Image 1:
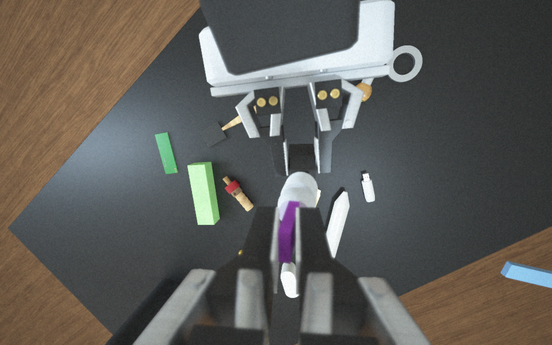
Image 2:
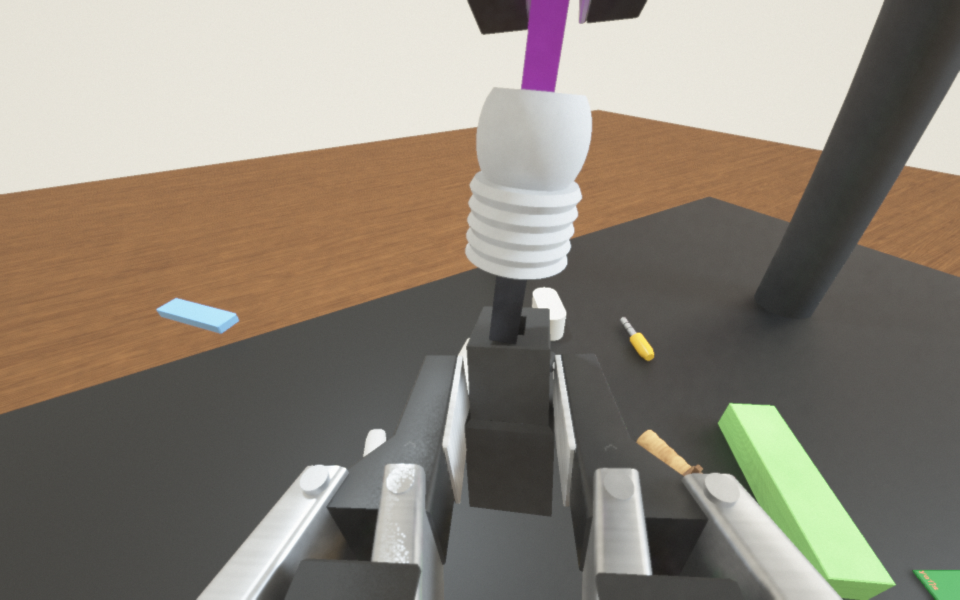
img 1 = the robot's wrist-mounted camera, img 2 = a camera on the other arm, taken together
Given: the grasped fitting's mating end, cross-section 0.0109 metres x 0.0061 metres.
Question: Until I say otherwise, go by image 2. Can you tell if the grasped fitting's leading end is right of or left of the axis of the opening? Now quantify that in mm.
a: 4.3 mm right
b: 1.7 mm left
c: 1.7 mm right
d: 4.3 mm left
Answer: b
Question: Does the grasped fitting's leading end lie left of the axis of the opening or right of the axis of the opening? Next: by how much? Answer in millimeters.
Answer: Left, 1.7 mm
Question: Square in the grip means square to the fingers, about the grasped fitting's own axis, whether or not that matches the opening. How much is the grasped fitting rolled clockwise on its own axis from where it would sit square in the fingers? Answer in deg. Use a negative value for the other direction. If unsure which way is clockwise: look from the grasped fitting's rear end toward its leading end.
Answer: +1
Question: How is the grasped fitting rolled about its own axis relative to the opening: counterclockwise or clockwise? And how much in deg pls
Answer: 0°
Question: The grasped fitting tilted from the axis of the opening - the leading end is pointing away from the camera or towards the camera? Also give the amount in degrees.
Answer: Away, 9°
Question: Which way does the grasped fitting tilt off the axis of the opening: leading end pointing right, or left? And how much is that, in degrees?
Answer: Left, 8°
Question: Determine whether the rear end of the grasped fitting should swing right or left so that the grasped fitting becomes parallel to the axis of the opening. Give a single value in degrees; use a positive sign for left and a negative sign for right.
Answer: +8
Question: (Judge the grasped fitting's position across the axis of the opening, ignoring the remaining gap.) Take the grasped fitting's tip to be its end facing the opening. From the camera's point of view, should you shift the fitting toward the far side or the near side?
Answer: The far side
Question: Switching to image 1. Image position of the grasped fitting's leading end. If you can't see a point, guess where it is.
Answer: (304, 178)
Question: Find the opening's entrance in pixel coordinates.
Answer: (302, 184)
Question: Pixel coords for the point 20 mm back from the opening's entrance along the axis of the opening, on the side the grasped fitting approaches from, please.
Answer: (303, 200)
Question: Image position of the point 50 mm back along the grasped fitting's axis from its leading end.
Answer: (293, 215)
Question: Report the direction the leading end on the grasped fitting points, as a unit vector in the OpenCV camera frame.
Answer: [0.23, -0.34, 0.91]
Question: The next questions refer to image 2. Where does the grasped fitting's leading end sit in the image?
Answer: (505, 329)
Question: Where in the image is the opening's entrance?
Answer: (512, 324)
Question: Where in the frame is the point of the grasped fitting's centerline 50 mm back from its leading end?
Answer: (541, 79)
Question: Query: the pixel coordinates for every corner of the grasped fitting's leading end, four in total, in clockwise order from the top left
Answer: (495, 315), (519, 319), (515, 344), (489, 340)
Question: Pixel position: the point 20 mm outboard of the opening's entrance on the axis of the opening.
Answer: (511, 244)
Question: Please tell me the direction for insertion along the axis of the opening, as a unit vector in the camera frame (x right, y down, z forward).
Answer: [0.04, 0.93, 0.35]
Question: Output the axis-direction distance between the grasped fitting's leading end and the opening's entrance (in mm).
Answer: 1.3 mm
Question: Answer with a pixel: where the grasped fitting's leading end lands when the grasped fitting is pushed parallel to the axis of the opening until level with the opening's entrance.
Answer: (505, 334)
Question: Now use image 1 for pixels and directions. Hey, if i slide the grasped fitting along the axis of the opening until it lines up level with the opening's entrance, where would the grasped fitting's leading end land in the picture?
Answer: (304, 177)
